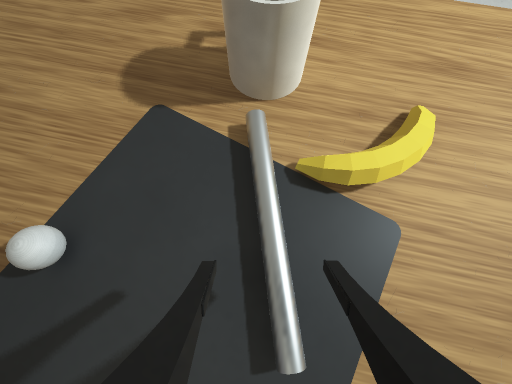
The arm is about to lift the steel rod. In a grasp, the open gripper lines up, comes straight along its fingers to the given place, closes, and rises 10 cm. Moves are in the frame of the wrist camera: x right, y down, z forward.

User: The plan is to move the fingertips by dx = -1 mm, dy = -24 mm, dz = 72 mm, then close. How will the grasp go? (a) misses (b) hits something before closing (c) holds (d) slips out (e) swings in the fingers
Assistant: c

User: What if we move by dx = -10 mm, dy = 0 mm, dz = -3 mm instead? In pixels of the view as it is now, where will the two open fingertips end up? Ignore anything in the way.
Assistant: (198, 266) and (307, 266)

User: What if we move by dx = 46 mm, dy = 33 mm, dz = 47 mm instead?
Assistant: (285, 288) and (363, 287)

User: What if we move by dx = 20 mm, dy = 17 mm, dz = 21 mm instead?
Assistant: (251, 280) and (343, 279)

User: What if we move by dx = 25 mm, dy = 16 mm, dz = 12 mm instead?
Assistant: (259, 284) and (356, 284)
